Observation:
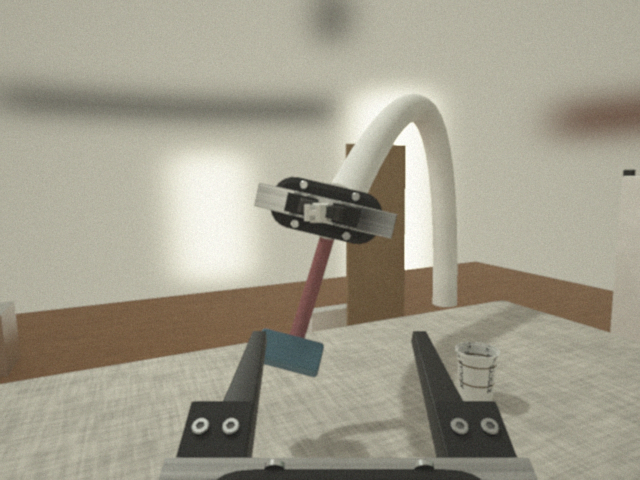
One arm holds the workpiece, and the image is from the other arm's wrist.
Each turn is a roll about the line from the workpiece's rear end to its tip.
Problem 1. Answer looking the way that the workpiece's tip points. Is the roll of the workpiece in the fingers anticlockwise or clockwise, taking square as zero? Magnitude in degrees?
clockwise, 13.7 degrees

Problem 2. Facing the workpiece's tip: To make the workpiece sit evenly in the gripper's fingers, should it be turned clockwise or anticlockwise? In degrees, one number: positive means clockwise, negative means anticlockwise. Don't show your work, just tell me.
13.7

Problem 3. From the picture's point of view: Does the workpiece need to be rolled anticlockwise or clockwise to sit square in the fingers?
clockwise
